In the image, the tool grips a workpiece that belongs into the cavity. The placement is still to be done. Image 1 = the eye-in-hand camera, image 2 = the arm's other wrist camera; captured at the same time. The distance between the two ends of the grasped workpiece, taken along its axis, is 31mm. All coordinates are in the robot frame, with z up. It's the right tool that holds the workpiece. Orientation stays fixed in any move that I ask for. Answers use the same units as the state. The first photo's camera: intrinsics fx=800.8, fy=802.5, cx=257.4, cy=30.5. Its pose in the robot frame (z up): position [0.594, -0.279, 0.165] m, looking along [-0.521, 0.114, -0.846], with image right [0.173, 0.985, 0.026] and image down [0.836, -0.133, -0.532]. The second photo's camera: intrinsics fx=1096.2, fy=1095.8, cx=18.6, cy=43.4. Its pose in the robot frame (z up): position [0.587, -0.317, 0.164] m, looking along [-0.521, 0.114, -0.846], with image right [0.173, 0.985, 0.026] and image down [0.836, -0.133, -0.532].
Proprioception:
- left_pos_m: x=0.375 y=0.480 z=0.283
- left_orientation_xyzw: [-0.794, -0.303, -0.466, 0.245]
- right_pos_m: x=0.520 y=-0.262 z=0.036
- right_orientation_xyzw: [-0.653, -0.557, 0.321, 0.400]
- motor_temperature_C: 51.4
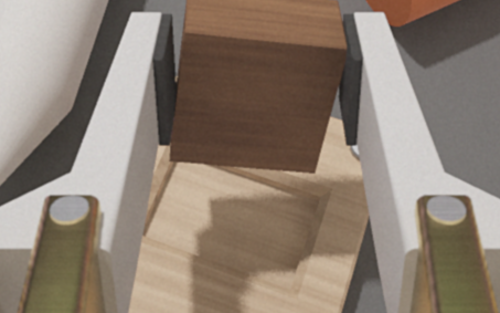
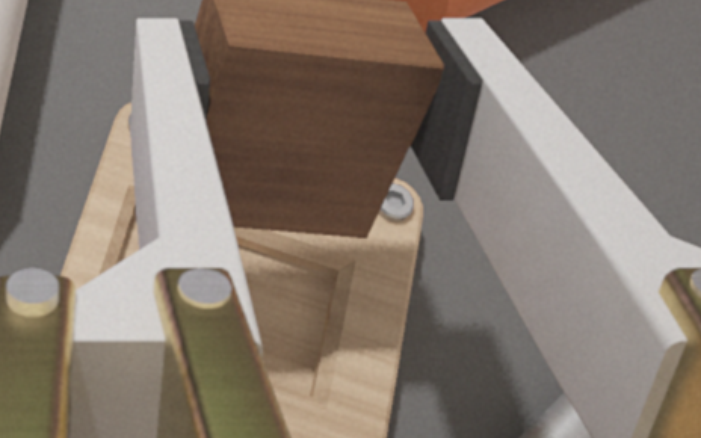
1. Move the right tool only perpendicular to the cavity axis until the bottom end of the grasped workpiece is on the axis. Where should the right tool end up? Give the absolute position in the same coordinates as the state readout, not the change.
x=0.527 y=-0.265 z=0.036
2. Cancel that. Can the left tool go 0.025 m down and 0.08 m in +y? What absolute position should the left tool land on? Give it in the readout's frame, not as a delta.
x=0.375 y=0.560 z=0.258
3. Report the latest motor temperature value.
51.4 C
